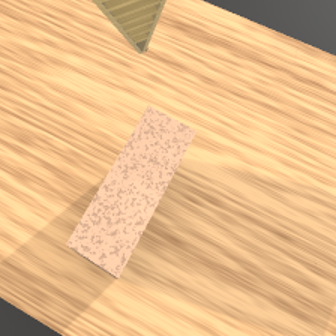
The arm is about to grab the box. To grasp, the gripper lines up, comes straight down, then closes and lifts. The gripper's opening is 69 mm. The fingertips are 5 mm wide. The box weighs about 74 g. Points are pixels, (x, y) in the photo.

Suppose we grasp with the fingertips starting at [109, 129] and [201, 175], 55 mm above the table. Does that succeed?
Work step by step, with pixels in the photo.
Way in: clear.
The fingers overlap it by 43 mm from their tips.
Width at the pads: 32 mm
Once gripped, the pads press on it head-on.
Weight: about 74 g
Center of mass: [131, 199], 35 mm horizontally from the middle of where it's gripped
The pads can hold that.
Answer: Yes.
